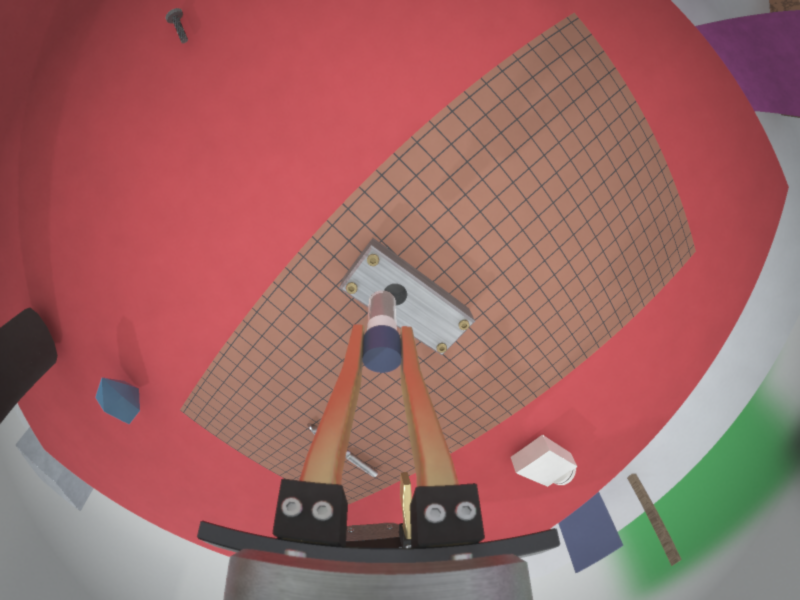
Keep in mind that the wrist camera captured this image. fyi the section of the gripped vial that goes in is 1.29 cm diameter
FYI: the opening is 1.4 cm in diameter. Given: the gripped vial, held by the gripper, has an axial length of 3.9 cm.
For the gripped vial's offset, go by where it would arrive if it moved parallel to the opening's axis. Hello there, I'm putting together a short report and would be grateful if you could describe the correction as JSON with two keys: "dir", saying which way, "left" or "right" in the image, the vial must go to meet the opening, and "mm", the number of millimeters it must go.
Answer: {"dir": "right", "mm": 6.8}

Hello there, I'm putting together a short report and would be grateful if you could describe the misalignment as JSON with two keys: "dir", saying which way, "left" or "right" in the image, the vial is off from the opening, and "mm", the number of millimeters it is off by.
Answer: {"dir": "left", "mm": 6.8}

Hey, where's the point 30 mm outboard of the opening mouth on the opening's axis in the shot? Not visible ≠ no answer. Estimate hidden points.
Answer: [395, 320]

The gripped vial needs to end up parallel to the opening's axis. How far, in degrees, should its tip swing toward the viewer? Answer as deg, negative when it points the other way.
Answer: -11.9

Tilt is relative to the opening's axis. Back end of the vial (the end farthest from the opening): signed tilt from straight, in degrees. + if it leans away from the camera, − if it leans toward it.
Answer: 11.9°

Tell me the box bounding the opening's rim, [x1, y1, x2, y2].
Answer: [382, 283, 407, 305]

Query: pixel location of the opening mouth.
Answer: [395, 294]

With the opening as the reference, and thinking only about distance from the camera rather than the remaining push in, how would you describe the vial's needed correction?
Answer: Further from the camera

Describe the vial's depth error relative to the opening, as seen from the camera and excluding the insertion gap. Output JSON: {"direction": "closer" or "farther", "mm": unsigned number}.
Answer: {"direction": "closer", "mm": 7.5}

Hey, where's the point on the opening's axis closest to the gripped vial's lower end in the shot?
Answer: [395, 313]

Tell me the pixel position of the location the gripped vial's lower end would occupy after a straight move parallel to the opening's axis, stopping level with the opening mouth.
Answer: [383, 282]

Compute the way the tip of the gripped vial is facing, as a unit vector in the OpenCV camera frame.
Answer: [-0.04, -0.61, 0.79]

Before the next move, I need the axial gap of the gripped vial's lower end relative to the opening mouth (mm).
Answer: 22.9 mm

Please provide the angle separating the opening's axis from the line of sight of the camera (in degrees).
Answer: 24.5 degrees

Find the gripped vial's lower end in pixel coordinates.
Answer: [382, 300]
